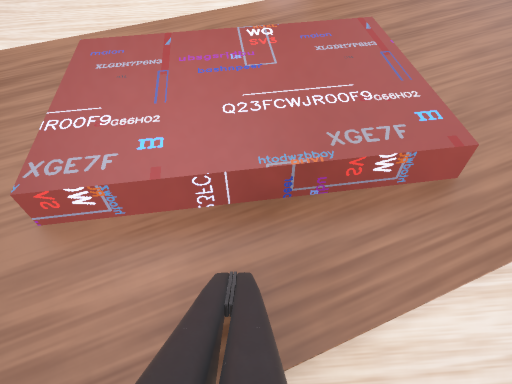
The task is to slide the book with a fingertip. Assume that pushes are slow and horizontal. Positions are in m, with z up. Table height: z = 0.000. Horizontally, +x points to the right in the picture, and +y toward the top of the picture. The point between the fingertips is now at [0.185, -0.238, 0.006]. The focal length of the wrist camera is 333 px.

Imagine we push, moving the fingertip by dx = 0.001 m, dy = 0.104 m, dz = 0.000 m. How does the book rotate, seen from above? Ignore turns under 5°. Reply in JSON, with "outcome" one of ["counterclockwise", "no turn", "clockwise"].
{"outcome": "no turn"}

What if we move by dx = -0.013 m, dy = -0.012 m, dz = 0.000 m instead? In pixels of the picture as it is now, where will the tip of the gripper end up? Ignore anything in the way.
[195, 309]

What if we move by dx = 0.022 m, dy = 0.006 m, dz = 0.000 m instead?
[292, 261]

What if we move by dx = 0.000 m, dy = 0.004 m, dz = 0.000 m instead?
[234, 266]
